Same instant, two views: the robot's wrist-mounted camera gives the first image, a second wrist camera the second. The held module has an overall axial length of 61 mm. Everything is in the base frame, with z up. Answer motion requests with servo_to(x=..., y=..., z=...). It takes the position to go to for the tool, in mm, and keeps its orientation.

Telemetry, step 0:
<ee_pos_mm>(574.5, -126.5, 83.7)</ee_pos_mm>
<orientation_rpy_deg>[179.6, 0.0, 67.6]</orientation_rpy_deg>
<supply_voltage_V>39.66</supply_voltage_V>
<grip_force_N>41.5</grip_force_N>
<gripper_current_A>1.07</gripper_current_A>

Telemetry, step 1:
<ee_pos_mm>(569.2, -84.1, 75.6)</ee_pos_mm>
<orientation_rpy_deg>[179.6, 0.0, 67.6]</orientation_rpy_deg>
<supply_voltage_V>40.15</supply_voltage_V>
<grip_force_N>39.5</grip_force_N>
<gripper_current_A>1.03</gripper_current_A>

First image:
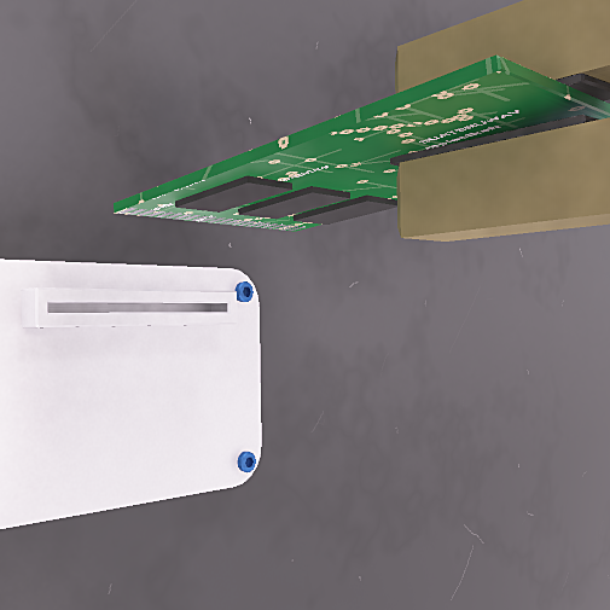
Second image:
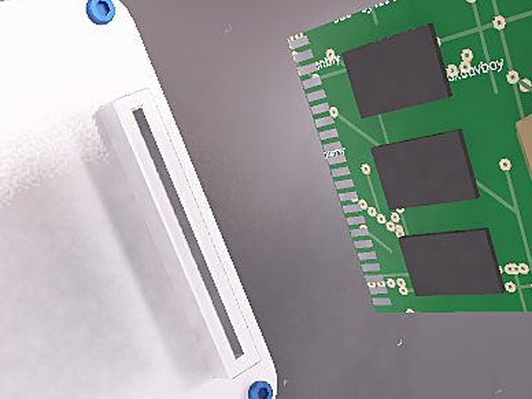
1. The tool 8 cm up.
servo_to(x=569.2, y=-84.1, z=155.6)

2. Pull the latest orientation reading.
[179.6, 0.0, 67.6]

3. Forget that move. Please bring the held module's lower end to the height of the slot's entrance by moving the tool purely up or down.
servo_to(x=569.2, y=-84.1, z=54.0)
